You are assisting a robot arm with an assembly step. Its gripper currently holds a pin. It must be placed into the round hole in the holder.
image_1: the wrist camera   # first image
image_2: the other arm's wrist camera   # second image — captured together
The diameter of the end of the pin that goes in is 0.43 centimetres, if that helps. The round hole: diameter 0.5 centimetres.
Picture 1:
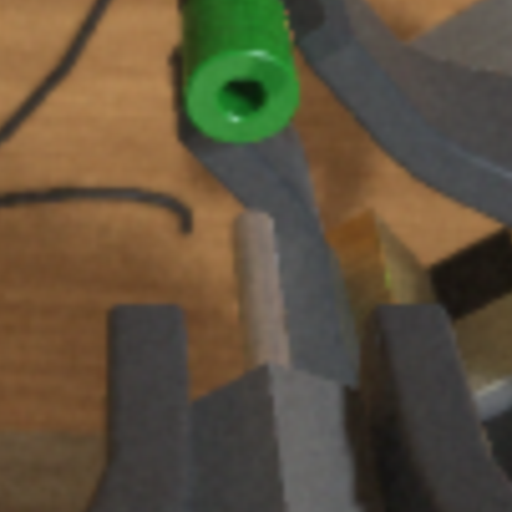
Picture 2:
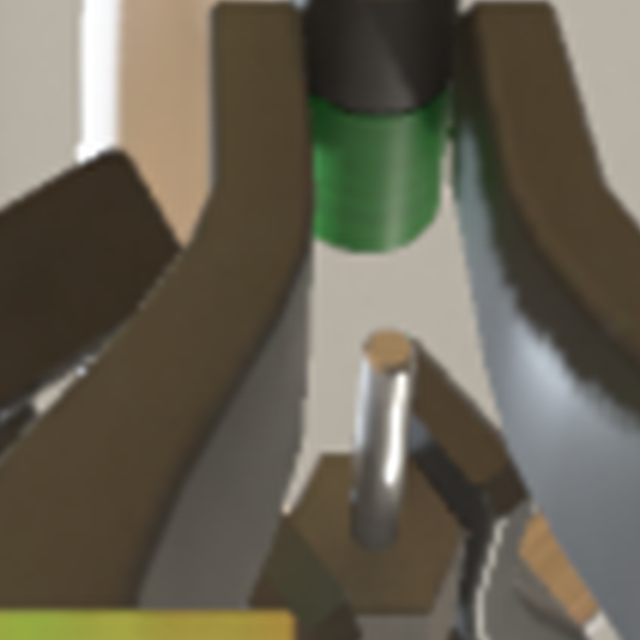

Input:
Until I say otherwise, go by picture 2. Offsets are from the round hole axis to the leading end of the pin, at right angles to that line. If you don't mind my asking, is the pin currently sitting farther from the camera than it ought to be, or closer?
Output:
closer

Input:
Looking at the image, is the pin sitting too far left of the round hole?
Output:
No

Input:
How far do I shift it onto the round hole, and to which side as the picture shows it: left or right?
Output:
3.3 mm to the left

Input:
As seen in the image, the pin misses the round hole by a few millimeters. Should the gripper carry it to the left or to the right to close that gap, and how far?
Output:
To the left, 3.3 mm
